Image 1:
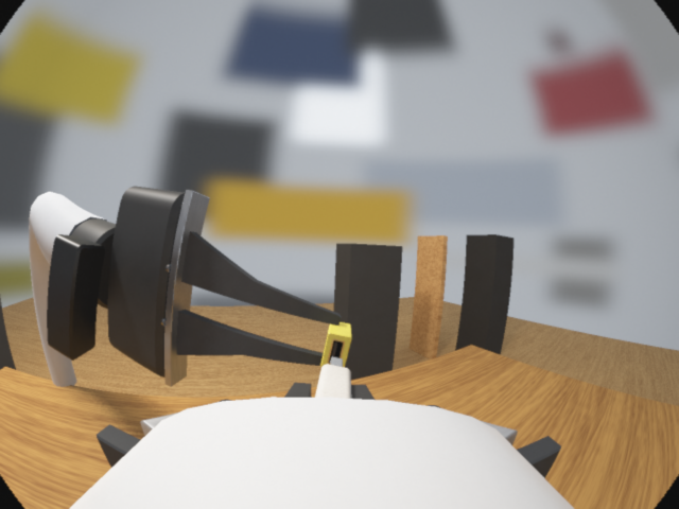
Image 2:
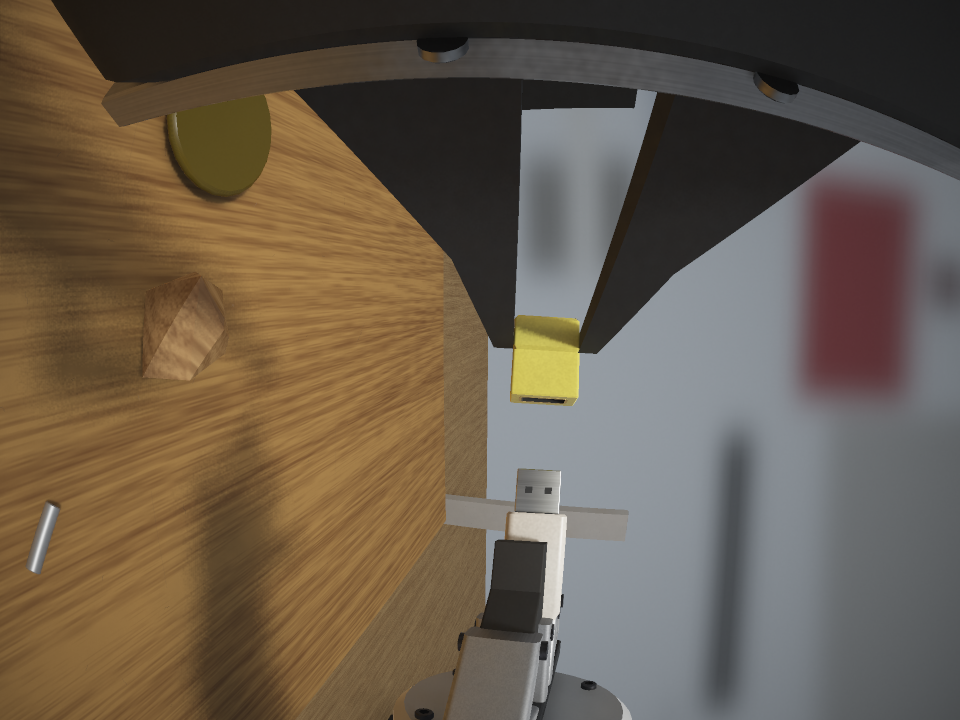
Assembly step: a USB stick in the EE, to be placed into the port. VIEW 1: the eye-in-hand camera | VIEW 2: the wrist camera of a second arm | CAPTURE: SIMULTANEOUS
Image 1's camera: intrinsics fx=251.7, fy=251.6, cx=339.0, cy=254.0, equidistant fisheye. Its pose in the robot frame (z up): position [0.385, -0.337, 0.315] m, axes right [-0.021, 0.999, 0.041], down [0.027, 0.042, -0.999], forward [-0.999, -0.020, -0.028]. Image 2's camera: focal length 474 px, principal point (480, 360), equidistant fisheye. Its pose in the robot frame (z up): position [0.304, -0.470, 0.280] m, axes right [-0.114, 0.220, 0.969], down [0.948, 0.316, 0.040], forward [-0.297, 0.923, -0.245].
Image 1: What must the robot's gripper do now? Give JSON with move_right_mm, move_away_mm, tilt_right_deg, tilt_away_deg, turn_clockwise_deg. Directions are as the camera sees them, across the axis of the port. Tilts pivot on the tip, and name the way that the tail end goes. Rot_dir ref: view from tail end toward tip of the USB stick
{"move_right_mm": 0.1, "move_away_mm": 0.0, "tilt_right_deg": 0, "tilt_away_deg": 0, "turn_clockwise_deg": 0}
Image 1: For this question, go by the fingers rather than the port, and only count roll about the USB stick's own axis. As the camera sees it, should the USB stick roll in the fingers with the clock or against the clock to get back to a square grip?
against the clock
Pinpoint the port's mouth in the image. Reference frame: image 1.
(335, 352)
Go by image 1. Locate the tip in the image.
(334, 370)
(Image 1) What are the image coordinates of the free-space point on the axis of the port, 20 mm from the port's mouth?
(334, 370)
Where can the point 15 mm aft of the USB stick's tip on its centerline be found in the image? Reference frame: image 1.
(332, 388)
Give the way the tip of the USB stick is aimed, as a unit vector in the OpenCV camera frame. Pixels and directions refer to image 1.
[0.02, 0.01, 1.00]
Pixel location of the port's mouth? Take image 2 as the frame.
(543, 400)
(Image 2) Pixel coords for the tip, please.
(539, 470)
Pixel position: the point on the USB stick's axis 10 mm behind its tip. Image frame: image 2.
(536, 506)
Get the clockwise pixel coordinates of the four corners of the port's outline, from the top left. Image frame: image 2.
(521, 397), (565, 399), (563, 403), (521, 400)
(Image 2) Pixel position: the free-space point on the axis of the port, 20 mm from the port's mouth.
(539, 470)
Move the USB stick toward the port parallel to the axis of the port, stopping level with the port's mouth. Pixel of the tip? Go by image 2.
(543, 400)
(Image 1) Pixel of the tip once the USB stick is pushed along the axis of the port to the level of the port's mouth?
(335, 352)
